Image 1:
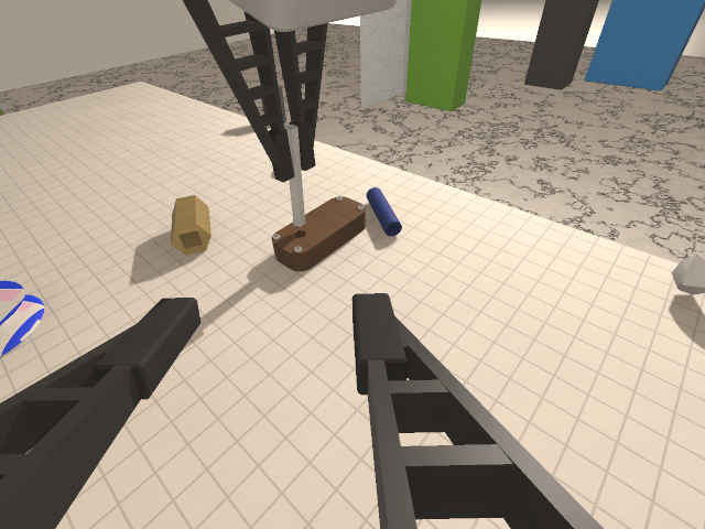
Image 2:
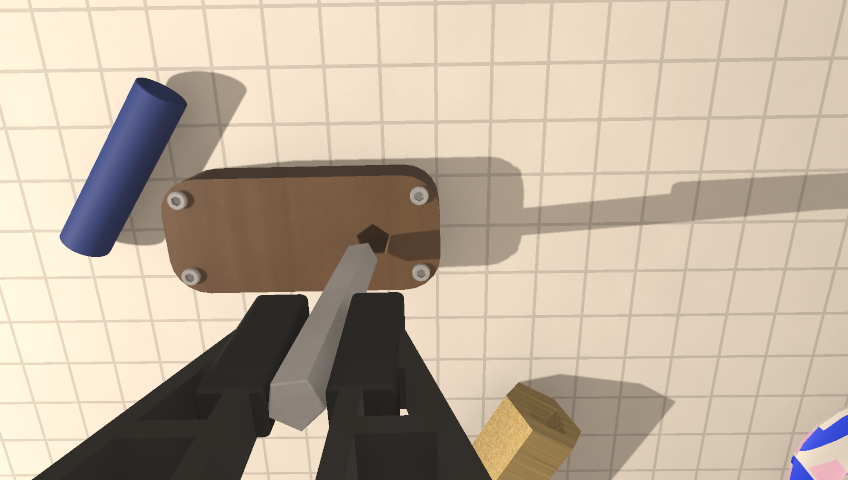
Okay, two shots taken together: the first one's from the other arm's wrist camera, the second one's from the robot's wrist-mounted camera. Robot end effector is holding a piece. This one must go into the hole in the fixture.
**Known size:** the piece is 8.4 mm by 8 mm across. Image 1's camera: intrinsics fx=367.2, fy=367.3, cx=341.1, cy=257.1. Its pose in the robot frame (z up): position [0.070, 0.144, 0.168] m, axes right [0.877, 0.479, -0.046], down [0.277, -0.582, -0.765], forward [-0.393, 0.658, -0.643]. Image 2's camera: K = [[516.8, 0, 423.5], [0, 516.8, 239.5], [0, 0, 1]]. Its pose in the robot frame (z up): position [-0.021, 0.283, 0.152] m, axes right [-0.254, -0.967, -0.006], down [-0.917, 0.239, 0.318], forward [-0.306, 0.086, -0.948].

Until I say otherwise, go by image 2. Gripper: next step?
Tilt the piece's tail end 2° away from the camera, pivoting on its leading end. Roll it 28° counterclockwise, as seen from its tail end. Shift the piece 2 mm right and 3 mm towards the camera. Then push it straight in.
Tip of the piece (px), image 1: [299, 223]
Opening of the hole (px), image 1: [299, 234]
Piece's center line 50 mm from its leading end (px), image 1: [292, 156]
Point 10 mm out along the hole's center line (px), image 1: [297, 222]
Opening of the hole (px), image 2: [374, 240]
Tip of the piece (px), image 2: [361, 256]
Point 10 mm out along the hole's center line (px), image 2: [370, 252]
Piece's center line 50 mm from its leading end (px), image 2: [321, 343]
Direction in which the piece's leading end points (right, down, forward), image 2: [0.02, -0.27, 0.96]
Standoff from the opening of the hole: 7 mm
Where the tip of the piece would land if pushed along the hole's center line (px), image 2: [364, 248]
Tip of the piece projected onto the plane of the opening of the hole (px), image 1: [300, 231]
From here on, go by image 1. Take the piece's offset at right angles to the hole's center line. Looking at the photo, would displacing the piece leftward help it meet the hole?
Yes
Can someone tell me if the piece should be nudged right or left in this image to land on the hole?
It should be nudged left.
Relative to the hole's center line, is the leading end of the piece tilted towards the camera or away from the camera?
Away
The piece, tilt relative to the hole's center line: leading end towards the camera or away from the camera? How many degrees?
Away, 2°
